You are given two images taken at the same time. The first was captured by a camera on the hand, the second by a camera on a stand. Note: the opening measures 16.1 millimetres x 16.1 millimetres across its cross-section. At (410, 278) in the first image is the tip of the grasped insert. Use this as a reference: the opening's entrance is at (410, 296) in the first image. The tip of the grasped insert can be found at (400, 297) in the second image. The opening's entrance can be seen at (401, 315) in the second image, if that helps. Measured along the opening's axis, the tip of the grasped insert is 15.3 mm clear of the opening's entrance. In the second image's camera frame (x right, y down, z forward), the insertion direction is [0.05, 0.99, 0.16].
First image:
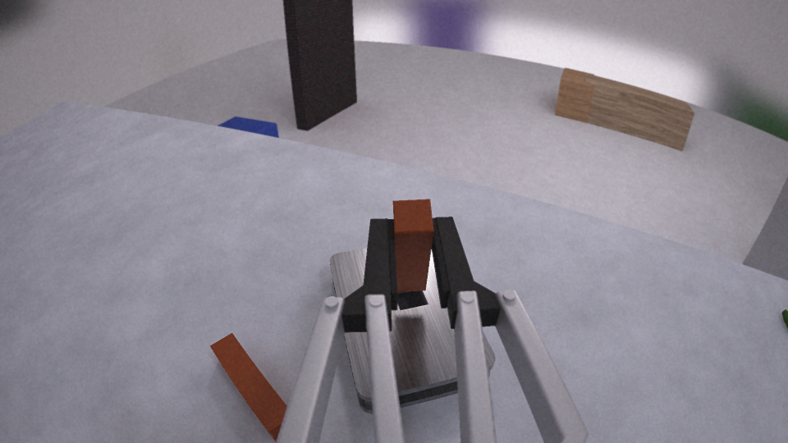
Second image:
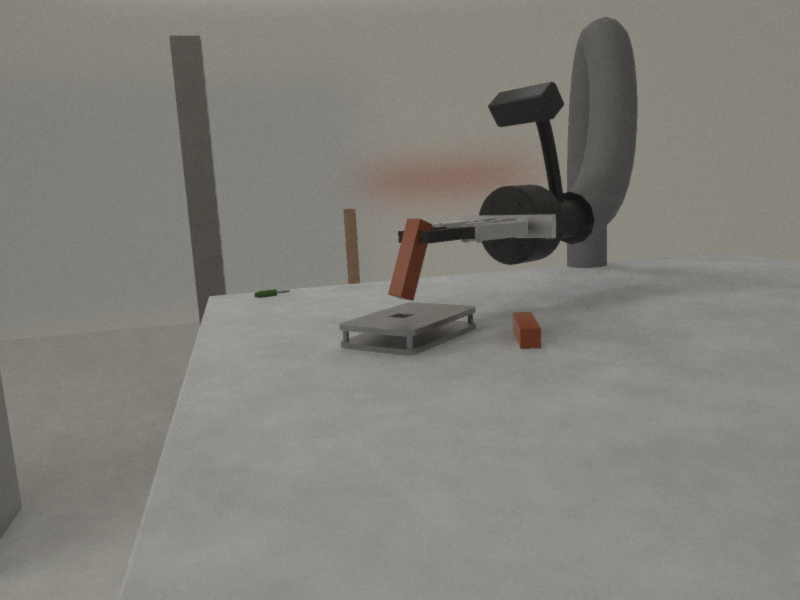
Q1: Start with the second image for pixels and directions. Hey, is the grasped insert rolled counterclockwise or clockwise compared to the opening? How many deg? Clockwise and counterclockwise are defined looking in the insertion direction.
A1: Clockwise, 13°
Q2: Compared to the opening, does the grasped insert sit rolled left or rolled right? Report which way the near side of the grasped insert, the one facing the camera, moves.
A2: Left
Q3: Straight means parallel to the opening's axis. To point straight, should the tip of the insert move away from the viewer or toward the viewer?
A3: away
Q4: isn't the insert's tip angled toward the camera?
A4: yes
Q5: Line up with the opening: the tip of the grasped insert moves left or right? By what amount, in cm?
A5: Right, 0.01 cm
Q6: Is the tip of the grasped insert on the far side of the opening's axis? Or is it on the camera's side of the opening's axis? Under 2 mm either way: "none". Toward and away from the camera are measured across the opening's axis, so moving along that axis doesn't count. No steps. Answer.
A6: none
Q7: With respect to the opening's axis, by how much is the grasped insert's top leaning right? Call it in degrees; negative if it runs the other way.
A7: +17
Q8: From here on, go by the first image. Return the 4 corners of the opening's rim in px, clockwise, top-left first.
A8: (393, 289), (419, 284), (427, 303), (400, 309)
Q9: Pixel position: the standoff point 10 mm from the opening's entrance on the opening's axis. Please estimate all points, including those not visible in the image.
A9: (410, 285)
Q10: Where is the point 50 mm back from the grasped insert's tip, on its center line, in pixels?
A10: (412, 236)
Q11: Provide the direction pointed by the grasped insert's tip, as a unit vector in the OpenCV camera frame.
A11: [0.03, 0.51, 0.86]
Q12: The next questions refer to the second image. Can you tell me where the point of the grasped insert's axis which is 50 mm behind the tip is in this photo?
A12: (414, 241)
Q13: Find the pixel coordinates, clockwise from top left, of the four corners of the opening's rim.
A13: (388, 316), (399, 313), (414, 314), (404, 317)
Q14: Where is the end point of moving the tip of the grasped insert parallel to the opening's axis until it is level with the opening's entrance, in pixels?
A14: (401, 315)
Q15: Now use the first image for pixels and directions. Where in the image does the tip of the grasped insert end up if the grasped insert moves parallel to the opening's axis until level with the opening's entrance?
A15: (410, 296)
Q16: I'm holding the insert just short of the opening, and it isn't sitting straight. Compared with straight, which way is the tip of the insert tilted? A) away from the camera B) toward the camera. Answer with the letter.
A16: A
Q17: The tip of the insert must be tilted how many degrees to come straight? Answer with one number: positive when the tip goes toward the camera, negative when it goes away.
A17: +22°
